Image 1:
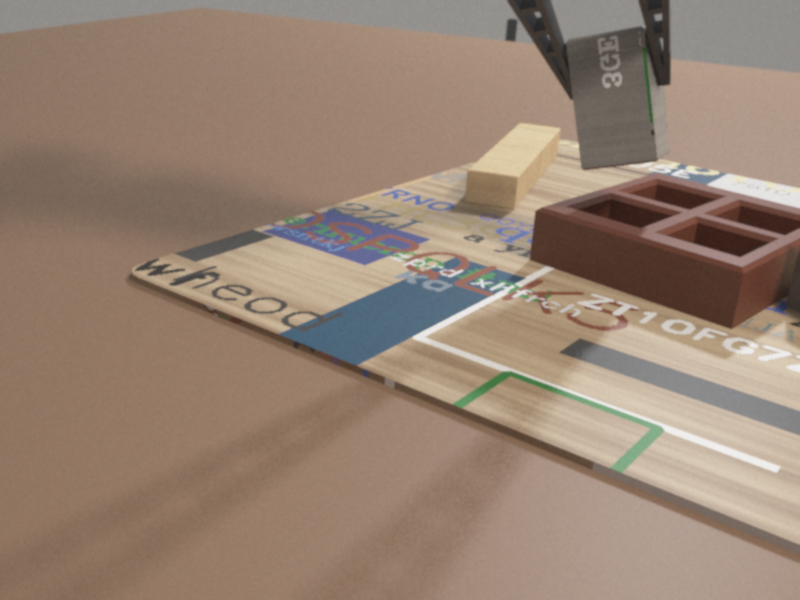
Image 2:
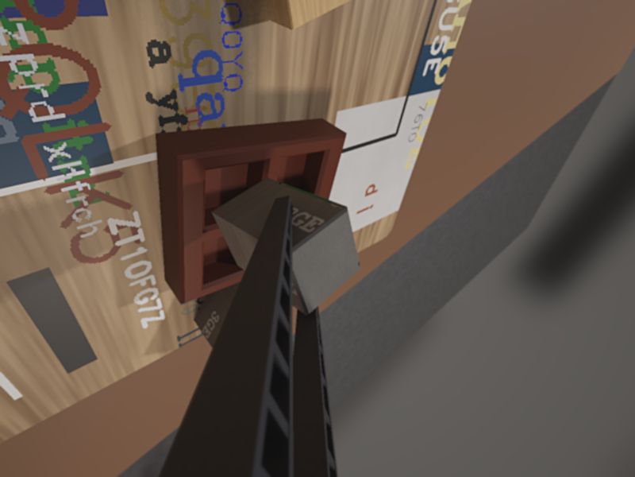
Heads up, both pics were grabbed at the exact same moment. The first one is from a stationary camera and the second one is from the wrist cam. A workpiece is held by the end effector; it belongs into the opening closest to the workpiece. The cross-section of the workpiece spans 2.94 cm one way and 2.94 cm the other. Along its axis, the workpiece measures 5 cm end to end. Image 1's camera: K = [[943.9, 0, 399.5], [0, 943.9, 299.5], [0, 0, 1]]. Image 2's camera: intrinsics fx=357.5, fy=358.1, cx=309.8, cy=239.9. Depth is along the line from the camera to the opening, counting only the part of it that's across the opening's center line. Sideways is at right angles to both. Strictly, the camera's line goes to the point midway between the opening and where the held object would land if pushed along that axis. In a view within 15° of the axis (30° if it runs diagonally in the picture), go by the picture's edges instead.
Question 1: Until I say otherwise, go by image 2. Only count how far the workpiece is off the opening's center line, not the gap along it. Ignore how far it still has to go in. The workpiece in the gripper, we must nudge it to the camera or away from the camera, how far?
Away from the camera, 3 mm.

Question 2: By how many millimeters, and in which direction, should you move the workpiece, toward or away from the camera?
3 mm away from the camera

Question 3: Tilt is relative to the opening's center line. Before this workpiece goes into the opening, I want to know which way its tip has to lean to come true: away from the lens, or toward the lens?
Toward the lens

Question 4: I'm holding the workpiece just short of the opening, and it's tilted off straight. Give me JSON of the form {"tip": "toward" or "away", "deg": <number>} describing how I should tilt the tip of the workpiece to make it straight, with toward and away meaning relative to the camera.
{"tip": "toward", "deg": 13.3}

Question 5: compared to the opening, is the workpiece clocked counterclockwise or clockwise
counterclockwise

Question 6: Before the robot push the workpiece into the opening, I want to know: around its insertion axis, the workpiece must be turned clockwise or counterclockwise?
Clockwise

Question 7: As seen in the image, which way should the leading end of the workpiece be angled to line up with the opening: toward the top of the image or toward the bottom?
top
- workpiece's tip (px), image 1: (626, 162)
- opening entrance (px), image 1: (624, 209)
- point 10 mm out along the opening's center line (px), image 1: (628, 185)
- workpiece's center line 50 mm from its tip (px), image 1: (612, 33)
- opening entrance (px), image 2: (236, 195)
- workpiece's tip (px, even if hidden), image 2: (251, 221)
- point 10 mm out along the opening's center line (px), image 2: (247, 206)
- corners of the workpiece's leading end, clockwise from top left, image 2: (213, 212), (265, 179), (283, 229), (237, 261)
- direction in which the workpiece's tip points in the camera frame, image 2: [-0.65, -0.33, 0.69]
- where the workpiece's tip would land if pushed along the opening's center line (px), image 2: (227, 197)
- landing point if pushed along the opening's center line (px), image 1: (618, 211)

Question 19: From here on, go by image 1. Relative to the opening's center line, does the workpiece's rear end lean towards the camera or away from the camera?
away

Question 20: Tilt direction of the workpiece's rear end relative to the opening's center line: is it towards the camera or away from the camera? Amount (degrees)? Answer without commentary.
away, 7.4°

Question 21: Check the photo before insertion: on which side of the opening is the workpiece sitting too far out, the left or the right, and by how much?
The left, 2 mm

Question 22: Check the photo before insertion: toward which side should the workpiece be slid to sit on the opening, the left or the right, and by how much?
The right, 2 mm
